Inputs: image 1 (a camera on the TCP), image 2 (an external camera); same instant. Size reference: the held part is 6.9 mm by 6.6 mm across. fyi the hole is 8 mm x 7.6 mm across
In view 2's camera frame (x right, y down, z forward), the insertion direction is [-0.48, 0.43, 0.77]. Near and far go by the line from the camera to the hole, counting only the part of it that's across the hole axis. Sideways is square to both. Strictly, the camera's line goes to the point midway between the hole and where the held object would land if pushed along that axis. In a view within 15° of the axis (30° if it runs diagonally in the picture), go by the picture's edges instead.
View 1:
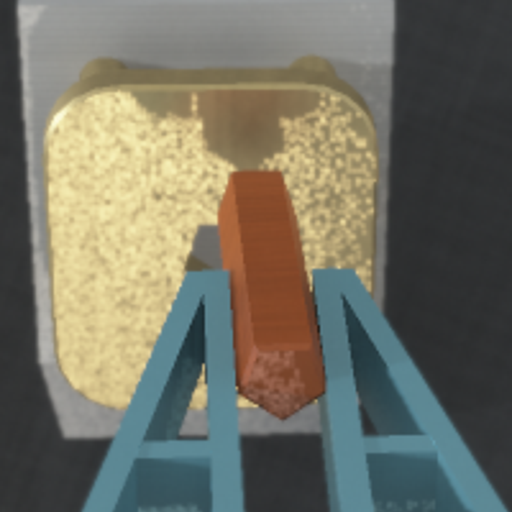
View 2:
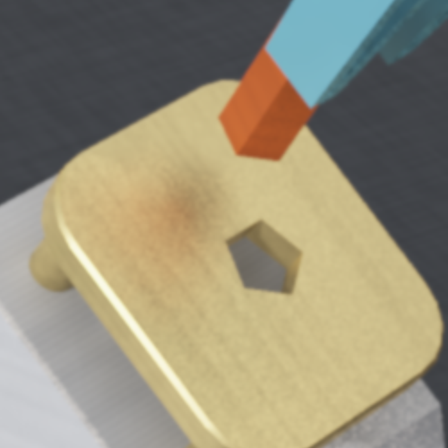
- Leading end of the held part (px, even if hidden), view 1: [256, 199]
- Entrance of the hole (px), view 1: [226, 256]
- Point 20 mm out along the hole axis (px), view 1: [233, 373]
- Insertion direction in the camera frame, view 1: [-0.08, -0.55, 0.83]
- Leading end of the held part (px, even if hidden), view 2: [252, 134]
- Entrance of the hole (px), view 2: [265, 258]
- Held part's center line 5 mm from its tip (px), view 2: [272, 104]
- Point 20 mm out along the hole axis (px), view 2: [361, 157]
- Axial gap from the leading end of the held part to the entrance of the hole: 6.6 mm
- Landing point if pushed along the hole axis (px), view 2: [223, 168]
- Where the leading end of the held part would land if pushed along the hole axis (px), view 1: [253, 165]
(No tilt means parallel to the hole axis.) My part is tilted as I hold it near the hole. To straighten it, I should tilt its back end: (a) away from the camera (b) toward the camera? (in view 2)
b
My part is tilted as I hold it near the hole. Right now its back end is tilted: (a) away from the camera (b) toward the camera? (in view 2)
a
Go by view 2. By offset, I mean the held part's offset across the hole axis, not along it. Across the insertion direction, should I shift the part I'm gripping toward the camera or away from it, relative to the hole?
I should shift it toward the camera.
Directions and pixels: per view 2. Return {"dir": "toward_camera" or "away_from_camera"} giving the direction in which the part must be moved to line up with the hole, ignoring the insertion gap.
{"dir": "toward_camera"}
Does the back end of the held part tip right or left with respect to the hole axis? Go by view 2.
Left
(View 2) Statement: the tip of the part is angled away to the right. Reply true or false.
true
